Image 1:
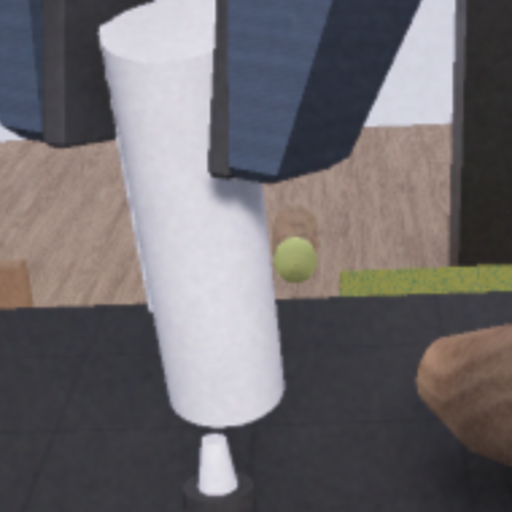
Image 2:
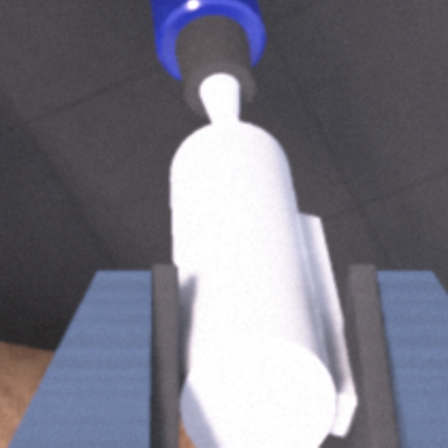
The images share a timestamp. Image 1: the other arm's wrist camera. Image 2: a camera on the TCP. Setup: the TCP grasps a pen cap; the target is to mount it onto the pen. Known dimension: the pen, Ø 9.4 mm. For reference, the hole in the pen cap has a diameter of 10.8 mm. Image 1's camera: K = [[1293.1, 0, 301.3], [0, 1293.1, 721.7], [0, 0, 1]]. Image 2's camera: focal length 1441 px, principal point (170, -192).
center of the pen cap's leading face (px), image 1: (227, 392)
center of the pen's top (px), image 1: (213, 439)
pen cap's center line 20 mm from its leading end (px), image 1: (203, 236)
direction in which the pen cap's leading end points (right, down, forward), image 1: [0.08, 0.63, 0.77]
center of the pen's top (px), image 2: (225, 123)
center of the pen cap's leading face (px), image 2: (230, 174)
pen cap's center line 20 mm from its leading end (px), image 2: (241, 271)
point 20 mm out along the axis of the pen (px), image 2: (248, 247)
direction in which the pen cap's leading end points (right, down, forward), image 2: [-0.02, -0.24, 0.97]
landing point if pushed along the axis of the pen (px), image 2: (225, 150)
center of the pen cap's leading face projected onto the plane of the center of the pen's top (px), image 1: (229, 425)
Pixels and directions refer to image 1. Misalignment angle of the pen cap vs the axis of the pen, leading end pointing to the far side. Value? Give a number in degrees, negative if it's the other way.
+13
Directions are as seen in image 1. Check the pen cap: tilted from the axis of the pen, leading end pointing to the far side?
yes
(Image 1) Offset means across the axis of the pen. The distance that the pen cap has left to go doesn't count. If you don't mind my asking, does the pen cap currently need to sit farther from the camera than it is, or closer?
closer
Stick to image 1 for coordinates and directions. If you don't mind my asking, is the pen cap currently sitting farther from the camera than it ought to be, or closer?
farther
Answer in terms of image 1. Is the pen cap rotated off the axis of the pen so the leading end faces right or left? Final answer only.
right
